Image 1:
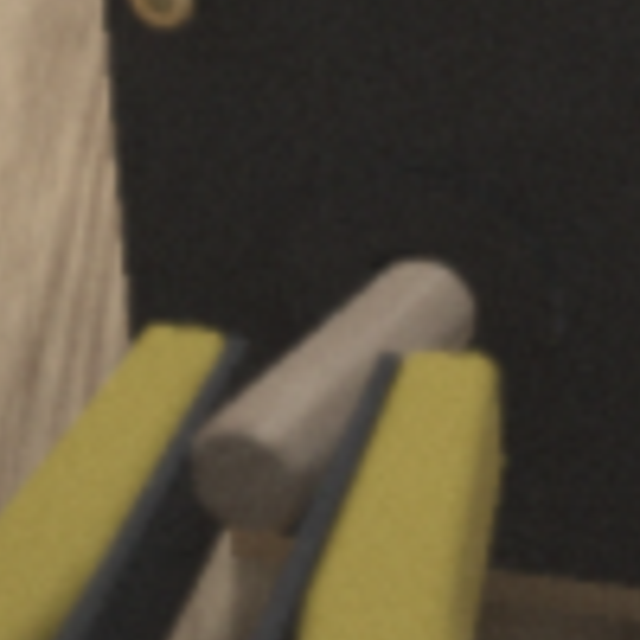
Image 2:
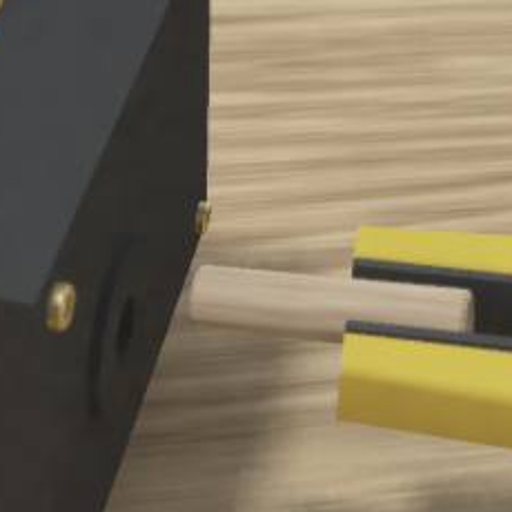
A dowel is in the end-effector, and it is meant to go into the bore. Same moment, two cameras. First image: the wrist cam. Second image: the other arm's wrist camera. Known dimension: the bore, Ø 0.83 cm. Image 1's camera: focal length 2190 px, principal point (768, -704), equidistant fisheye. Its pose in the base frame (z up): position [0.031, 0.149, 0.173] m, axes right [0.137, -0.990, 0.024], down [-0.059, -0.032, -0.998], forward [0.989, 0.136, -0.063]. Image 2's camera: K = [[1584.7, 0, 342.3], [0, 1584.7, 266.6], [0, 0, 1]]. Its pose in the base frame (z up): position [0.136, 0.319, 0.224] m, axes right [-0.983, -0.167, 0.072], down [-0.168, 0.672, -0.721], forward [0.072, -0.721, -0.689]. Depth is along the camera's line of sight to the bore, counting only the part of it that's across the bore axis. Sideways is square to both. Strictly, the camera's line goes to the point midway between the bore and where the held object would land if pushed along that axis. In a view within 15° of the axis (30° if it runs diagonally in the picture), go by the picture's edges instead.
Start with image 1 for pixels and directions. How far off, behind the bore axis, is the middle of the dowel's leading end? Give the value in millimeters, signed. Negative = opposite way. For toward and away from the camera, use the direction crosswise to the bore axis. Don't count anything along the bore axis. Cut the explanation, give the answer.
-5.2

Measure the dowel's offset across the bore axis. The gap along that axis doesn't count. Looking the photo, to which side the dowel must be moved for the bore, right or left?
Left

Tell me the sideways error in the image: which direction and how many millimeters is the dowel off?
Right, 1.1 mm

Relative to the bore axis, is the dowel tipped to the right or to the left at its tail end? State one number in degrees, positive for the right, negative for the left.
-7

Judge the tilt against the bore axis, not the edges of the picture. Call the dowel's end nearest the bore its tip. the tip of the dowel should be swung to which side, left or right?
left

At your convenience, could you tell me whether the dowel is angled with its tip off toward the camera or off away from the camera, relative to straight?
Away

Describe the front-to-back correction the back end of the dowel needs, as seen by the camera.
Leaning away from the camera
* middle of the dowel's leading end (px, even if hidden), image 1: (426, 308)
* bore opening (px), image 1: (413, 299)
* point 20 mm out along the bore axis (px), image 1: (331, 435)
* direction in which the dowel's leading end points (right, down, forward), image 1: [0.19, 0.10, 0.98]
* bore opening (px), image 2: (125, 329)
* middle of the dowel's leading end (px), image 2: (197, 296)
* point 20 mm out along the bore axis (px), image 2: (291, 358)
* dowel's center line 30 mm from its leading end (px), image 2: (449, 321)
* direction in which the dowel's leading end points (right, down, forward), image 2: [-0.97, -0.09, 0.23]
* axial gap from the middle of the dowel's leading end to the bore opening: 7.9 mm
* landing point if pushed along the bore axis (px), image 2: (132, 285)
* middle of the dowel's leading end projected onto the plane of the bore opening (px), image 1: (455, 258)

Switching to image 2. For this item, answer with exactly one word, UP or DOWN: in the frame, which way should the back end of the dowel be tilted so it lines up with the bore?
DOWN

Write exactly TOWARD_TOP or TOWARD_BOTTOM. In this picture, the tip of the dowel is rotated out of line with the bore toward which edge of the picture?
TOWARD_BOTTOM

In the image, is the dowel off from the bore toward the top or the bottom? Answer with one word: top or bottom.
top
